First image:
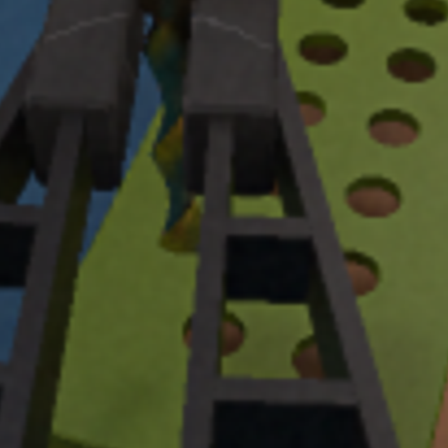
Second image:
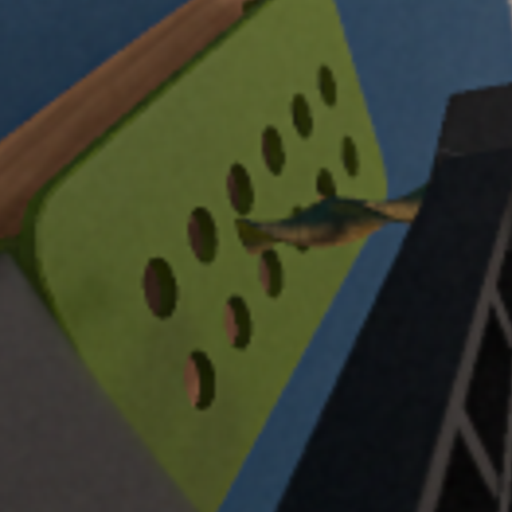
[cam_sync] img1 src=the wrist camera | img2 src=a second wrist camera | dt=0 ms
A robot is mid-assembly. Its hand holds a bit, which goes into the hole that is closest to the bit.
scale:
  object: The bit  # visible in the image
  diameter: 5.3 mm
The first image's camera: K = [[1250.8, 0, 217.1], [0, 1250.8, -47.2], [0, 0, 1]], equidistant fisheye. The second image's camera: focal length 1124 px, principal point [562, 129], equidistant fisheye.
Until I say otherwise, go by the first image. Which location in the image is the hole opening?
[213, 332]
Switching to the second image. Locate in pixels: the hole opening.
[160, 288]
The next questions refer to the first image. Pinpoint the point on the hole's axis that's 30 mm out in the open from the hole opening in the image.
[211, 147]
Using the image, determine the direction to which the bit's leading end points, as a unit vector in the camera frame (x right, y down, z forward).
[0.02, 0.81, 0.58]
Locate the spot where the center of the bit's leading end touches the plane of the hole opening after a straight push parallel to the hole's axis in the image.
[185, 312]
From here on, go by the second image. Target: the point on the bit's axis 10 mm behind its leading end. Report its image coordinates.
[327, 222]
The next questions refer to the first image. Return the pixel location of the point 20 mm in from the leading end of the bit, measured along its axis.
[174, 108]
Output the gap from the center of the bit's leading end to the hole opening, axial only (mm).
12
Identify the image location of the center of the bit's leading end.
[183, 245]
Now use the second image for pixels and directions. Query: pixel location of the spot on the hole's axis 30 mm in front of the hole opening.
[405, 255]
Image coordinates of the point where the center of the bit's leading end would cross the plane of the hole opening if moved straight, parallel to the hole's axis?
[154, 250]
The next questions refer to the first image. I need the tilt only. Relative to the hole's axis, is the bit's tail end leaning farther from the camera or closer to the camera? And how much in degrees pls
1.3° farther
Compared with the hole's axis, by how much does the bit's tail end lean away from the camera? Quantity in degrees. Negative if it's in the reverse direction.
1.3
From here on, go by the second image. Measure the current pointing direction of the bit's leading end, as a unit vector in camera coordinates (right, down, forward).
[-0.96, 0.19, 0.19]
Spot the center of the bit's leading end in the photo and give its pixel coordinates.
[245, 237]
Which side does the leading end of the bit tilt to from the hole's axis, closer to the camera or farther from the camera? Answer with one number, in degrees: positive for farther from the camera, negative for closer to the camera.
-0.4
